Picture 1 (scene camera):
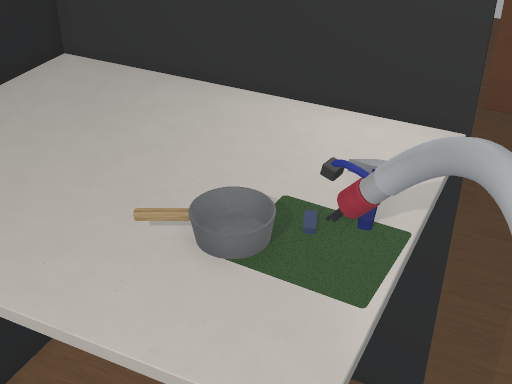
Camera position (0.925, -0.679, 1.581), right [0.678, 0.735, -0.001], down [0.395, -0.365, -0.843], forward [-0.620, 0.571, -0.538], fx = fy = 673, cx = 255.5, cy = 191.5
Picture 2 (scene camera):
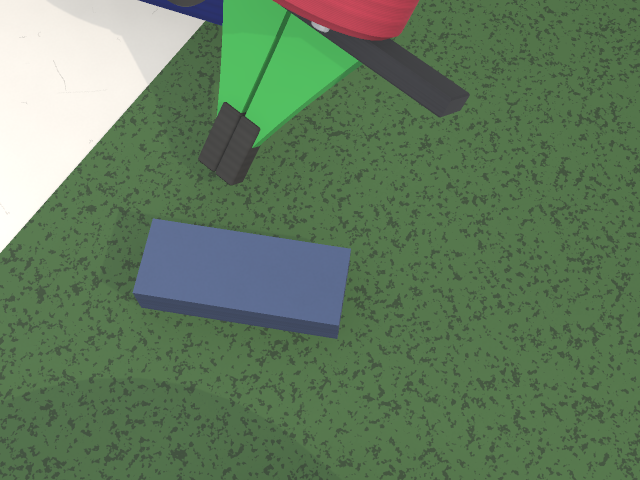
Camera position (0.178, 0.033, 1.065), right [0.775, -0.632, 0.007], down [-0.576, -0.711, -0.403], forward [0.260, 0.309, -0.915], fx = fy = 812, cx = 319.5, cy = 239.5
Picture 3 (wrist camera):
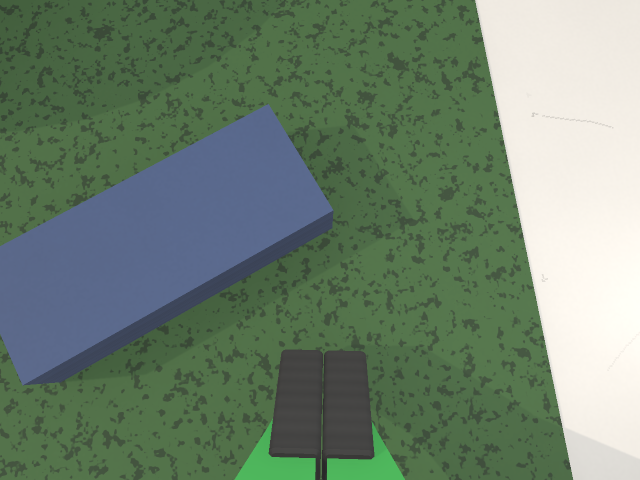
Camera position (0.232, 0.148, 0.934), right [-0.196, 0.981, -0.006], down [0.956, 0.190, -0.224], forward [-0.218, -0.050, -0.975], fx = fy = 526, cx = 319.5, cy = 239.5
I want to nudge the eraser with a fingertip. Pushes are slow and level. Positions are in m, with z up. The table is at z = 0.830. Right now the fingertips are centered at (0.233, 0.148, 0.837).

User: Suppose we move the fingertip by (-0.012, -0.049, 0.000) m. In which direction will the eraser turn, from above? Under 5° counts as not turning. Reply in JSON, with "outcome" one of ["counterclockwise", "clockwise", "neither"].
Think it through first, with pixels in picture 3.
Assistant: The push goes from (323, 364) to (80, 249).
In picture 3, it goes mostly left.
The center of mass is at (163, 244).
The push's line passes below the center of mass.
Pushing left, below the center of mass, turns it clockwise.
Answer: {"outcome": "clockwise"}

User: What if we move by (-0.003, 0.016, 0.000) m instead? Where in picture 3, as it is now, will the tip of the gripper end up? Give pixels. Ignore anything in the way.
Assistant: (415, 367)

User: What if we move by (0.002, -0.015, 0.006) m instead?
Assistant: (231, 358)

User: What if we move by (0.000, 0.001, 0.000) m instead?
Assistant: (326, 364)
